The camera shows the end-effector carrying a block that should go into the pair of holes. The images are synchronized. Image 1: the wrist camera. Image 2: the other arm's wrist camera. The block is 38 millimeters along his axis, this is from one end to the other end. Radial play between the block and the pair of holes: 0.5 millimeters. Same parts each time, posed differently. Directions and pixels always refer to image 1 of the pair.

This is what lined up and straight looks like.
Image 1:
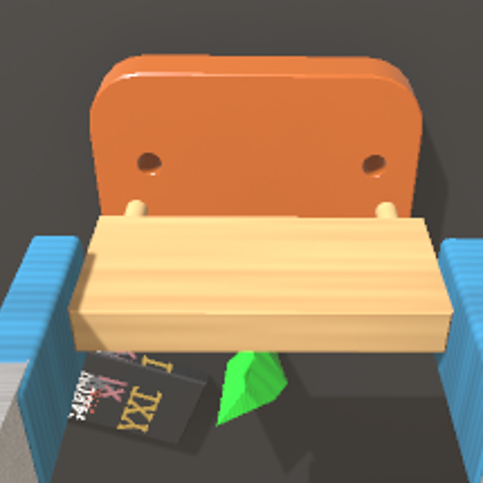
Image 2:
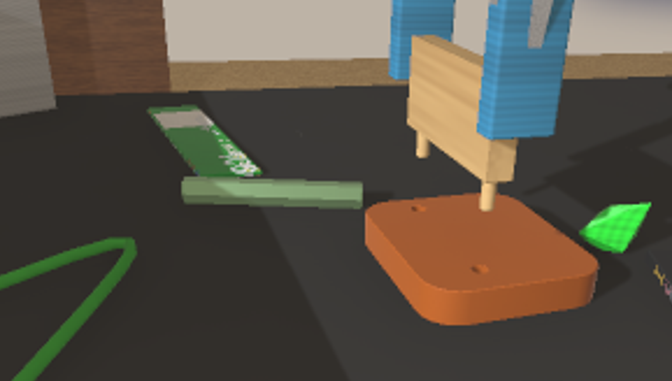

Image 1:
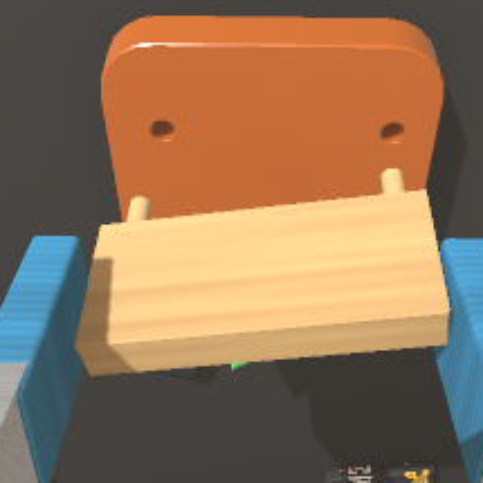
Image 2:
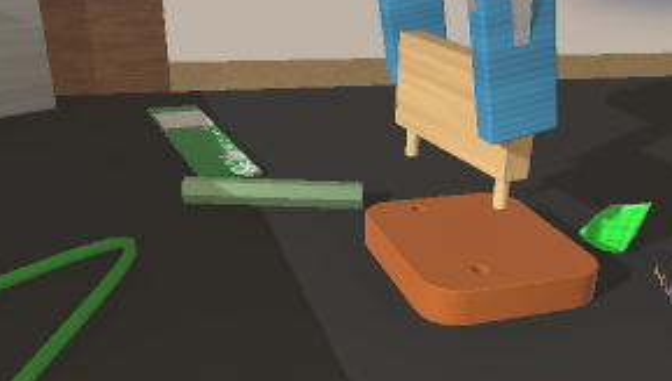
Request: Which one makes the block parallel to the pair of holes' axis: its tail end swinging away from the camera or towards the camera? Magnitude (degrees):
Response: 0.0°
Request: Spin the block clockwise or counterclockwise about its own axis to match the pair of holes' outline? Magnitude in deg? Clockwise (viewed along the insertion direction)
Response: Clockwise, 9.2°
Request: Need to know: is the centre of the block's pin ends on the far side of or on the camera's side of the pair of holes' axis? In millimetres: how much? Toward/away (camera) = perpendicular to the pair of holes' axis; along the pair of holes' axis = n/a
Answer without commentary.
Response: Camera's side, 1.3 mm
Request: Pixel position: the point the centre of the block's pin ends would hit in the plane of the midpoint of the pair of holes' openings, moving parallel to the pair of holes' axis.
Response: x=264, y=126
